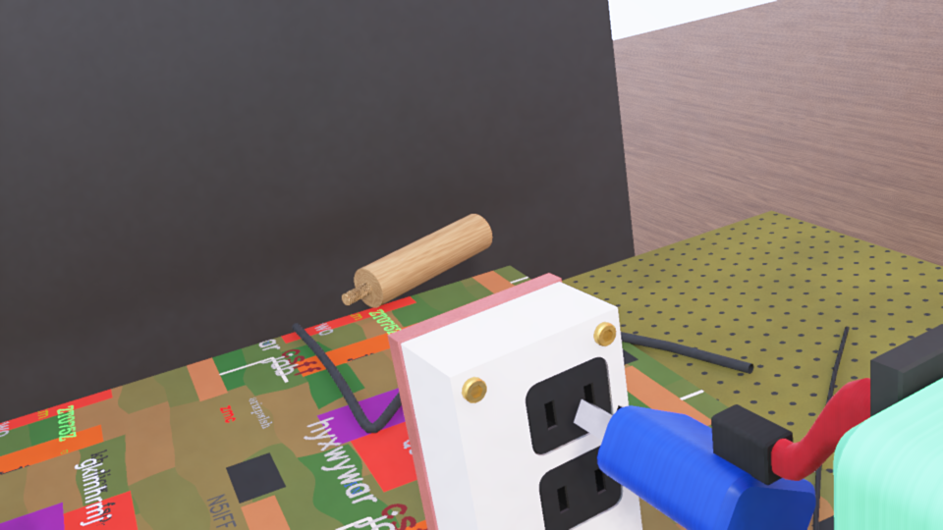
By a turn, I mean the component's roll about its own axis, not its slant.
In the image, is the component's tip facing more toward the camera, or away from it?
Away

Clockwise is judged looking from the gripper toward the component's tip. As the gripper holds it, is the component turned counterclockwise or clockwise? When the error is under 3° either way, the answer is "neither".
Clockwise
